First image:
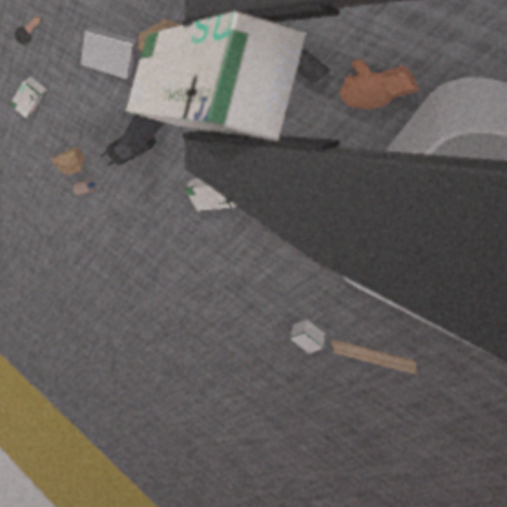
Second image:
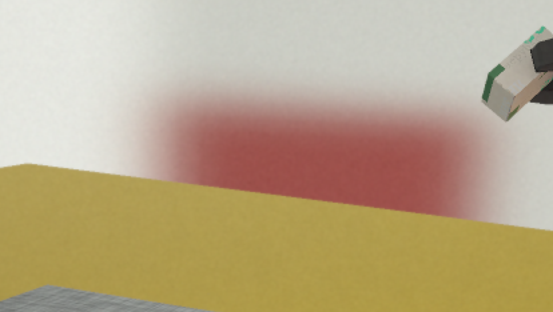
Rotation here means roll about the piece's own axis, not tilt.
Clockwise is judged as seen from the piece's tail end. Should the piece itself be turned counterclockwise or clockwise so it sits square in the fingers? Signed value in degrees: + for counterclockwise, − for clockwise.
15.3
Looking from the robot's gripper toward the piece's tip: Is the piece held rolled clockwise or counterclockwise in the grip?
clockwise
